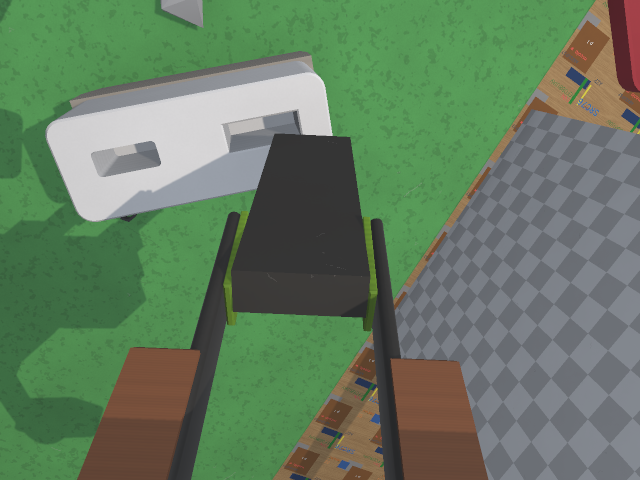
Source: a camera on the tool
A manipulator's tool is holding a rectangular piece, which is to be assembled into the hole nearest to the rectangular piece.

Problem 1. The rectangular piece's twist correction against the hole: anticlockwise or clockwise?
The twist correction is anticlockwise.
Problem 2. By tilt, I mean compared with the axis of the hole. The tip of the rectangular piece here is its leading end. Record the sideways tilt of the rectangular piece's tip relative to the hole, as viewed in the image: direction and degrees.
Right, 9°
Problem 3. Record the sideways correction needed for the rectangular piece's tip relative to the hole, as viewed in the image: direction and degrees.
Left, 9°
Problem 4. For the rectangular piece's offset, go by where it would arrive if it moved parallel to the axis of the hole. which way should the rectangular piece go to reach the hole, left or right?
left
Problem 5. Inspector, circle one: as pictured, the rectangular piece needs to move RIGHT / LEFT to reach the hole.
Left
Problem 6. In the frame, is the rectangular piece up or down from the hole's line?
It's down from the line in the frame.
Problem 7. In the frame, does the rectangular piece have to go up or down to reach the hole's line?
It has to go up in the frame.
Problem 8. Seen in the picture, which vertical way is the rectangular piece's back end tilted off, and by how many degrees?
Down, 3°
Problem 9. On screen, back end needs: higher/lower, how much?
Higher, 3°
